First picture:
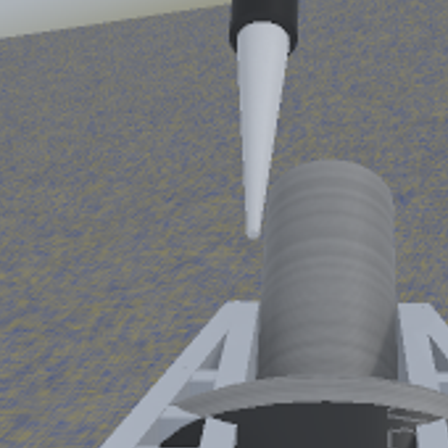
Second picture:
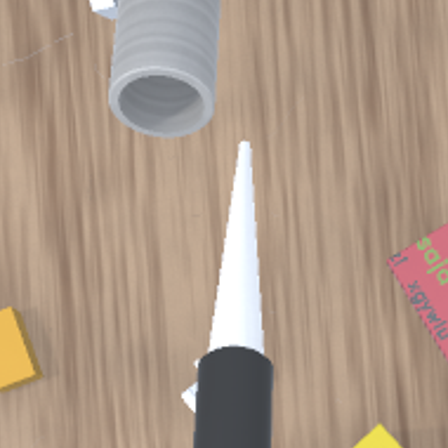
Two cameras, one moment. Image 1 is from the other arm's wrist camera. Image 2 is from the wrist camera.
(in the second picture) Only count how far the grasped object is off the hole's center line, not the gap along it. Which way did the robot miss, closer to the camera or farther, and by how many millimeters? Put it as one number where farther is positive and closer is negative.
+5 mm

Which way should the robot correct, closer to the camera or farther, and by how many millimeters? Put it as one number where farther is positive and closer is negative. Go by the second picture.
-5 mm

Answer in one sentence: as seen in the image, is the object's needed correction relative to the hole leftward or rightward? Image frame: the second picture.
Its needed correction is leftward.

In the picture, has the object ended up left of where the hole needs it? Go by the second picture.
No

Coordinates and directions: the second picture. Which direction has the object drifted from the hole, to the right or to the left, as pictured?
It has drifted to the right.

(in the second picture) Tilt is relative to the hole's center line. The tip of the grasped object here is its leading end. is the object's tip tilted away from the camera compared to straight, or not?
yes

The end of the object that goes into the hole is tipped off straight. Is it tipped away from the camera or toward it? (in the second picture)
away

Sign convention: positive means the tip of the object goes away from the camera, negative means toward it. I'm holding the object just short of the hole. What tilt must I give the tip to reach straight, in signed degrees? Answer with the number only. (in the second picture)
-2
